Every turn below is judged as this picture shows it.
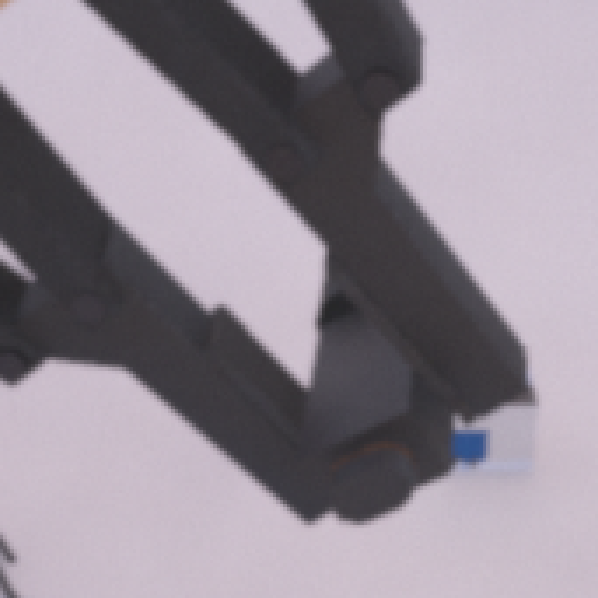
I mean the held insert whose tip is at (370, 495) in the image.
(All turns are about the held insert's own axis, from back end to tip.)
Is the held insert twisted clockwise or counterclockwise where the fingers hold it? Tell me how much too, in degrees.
clockwise, 8°
